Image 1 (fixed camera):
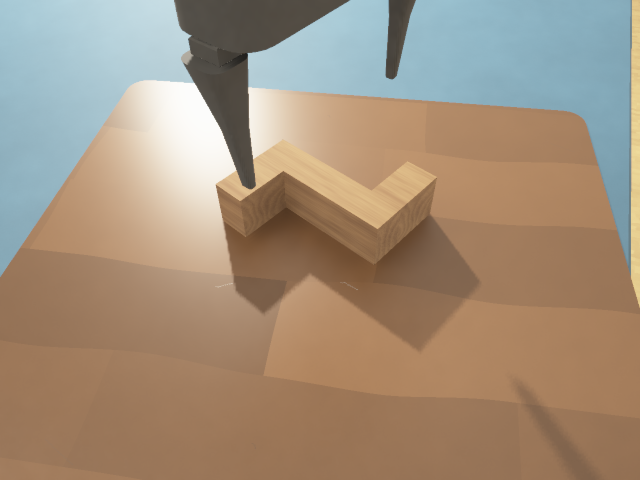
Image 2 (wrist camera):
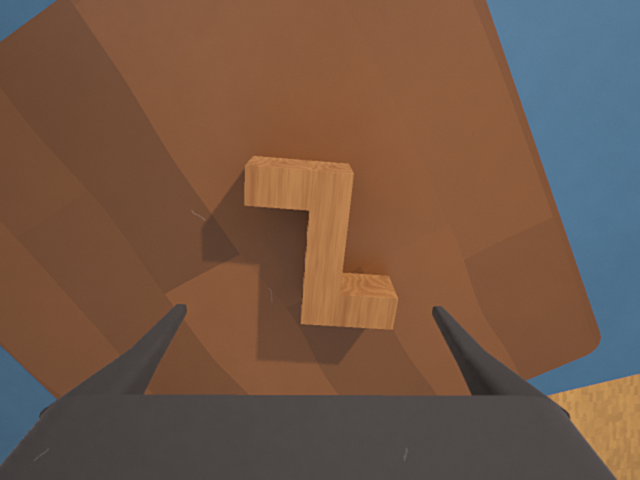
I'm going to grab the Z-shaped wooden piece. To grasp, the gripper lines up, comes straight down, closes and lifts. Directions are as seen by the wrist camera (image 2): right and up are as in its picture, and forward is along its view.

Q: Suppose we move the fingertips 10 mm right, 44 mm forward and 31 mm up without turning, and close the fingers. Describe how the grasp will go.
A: It's held firmly, and lifts cleanly.

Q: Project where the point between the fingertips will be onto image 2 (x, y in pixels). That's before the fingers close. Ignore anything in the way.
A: (331, 232)

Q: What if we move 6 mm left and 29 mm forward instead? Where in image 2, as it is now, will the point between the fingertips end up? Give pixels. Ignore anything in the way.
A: (299, 298)

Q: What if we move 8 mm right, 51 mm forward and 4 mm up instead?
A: (327, 284)

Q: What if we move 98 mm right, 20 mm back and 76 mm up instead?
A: (597, 94)

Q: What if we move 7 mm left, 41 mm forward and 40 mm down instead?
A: (297, 374)

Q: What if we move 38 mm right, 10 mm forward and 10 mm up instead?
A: (400, 280)

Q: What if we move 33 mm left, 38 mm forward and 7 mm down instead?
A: (245, 309)

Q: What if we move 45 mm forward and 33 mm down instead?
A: (312, 358)
